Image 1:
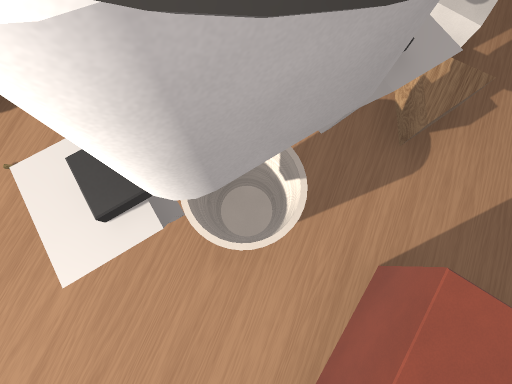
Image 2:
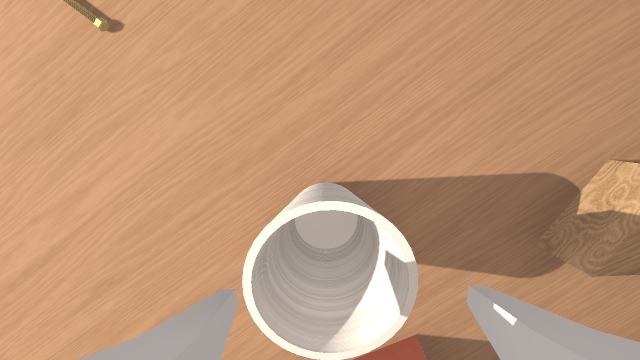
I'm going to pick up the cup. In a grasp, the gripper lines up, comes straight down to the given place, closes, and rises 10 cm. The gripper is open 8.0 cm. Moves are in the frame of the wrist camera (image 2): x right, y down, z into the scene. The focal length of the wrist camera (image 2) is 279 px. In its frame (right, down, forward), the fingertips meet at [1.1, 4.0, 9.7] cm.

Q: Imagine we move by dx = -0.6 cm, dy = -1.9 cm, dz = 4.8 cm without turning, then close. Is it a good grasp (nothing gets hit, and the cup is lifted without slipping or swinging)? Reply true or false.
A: true

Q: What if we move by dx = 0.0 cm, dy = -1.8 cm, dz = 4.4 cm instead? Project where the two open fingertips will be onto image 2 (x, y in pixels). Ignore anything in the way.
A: [262, 224] and [421, 222]

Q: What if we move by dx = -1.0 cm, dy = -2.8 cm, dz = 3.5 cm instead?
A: [238, 208] and [406, 205]
